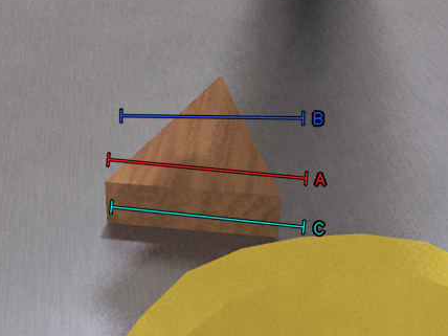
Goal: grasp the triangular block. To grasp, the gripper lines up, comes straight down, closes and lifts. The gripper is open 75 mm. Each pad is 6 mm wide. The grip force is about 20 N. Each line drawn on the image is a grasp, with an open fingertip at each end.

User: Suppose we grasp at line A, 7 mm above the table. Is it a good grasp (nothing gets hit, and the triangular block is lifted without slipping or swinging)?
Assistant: Yes
